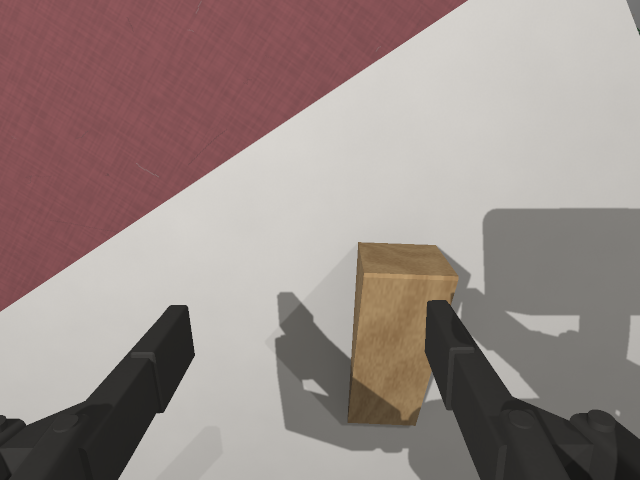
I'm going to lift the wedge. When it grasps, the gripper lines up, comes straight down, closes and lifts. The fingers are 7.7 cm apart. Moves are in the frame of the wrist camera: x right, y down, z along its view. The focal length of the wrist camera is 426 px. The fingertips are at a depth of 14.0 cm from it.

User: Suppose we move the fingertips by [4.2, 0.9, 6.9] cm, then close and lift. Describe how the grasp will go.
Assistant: It's held firmly, and lifts cleanly.
